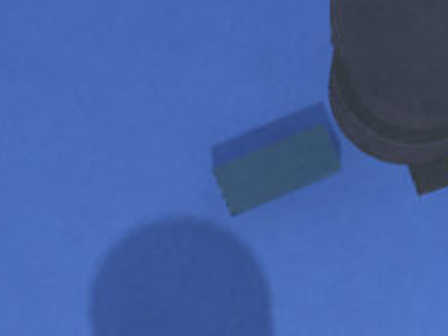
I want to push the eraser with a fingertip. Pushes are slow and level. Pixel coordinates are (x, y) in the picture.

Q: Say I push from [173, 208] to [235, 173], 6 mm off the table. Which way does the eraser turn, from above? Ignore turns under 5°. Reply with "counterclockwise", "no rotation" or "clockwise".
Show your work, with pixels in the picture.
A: In the picture, it goes mostly right.
The center of mass is at [276, 170].
The push's line passes above the center of mass.
Pushing right, above the center of mass, turns it clockwise.
Answer: clockwise
